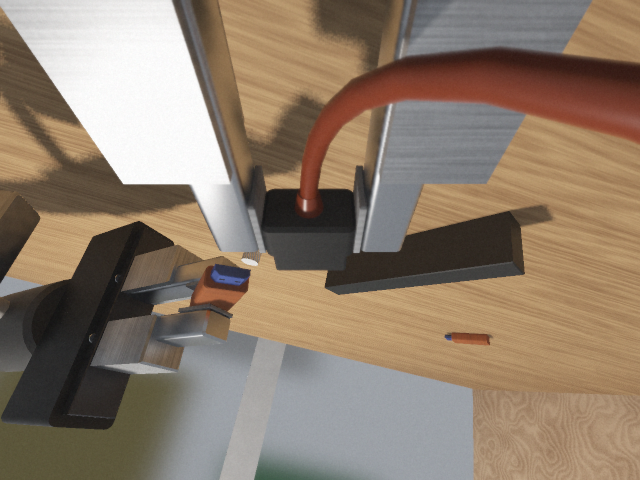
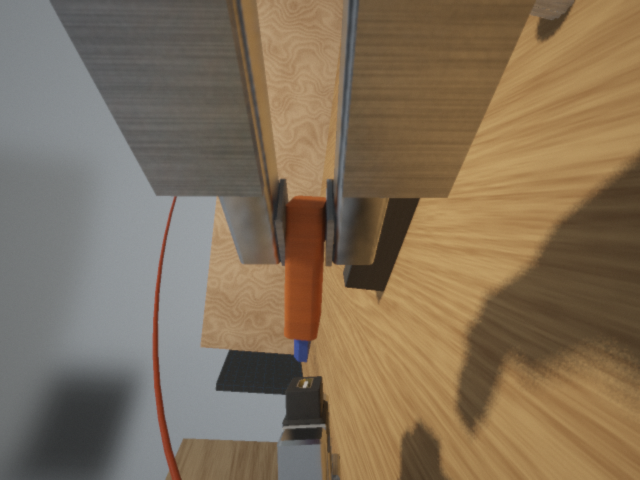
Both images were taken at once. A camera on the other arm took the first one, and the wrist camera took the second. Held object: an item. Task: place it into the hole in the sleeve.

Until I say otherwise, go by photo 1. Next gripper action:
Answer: Swing the item's rear end 24° right and 16° toward the camera, pivoting on its leading end. Roll it 3° counterclockwise, as seen from its rear end. Shift the item 28.8 mm right and 12.3 mm toward the camera. Then slide it straight in.
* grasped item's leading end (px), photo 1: [233, 271]
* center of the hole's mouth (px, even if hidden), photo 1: [311, 253]
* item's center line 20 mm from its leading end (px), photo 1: [221, 287]
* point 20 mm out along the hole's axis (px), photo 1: [312, 281]
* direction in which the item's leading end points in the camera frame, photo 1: [0.47, -0.41, -0.78]
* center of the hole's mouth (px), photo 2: [305, 382]
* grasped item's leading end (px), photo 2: [303, 348]
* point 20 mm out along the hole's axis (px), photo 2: [302, 333]
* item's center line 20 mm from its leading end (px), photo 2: [304, 293]
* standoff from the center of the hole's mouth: 17.9 mm
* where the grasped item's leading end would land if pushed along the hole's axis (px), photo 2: [305, 407]
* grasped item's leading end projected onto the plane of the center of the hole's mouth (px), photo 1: [221, 246]
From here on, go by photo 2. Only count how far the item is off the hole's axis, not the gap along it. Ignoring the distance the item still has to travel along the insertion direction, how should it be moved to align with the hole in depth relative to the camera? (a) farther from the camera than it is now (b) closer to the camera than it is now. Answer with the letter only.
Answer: a
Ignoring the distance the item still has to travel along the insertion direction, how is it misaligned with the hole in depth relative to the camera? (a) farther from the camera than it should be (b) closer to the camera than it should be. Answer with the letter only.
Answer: b
